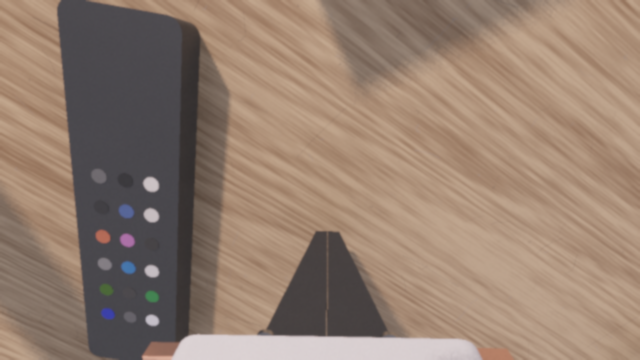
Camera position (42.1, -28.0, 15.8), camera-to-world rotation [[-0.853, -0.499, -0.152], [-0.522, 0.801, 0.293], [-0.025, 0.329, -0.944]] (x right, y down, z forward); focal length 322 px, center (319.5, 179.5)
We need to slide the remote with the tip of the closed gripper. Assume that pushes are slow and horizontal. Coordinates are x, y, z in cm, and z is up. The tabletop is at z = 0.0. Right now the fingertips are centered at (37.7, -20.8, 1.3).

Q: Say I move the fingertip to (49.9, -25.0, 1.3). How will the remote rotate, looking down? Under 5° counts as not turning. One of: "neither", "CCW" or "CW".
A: CCW
